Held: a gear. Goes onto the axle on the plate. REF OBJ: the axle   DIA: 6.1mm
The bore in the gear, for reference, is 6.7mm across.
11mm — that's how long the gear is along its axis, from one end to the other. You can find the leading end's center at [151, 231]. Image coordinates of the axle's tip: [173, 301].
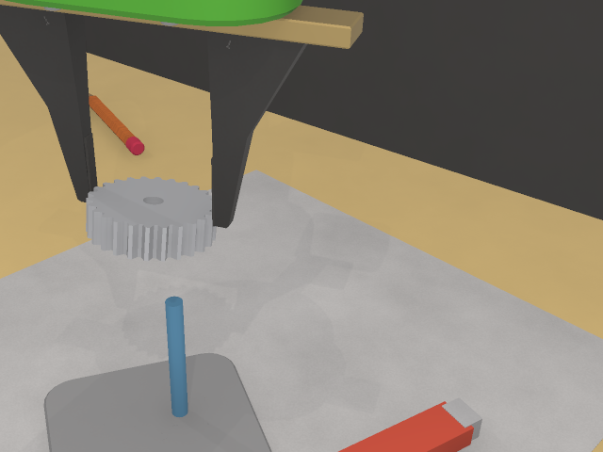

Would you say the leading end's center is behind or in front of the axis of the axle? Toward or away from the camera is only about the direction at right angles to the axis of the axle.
Behind
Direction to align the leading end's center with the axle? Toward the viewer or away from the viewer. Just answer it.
Toward
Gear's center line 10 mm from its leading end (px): [153, 204]
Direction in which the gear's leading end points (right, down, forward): [-0.12, 0.91, 0.41]
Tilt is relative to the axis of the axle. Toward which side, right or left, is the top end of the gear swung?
right
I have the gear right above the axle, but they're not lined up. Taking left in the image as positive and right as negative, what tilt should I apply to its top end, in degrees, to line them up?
5.9°
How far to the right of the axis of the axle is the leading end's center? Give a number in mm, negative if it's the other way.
-6
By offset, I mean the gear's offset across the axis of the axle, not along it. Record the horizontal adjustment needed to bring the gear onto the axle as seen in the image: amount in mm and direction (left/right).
6 mm right
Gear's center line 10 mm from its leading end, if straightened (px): [150, 205]
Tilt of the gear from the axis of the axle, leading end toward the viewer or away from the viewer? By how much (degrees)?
Toward, 6.0°
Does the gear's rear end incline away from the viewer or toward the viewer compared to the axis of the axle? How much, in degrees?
Away, 6.0°
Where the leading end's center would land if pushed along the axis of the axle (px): [156, 297]
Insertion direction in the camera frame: [-0.04, 0.86, 0.52]
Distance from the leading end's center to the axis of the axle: 7 mm
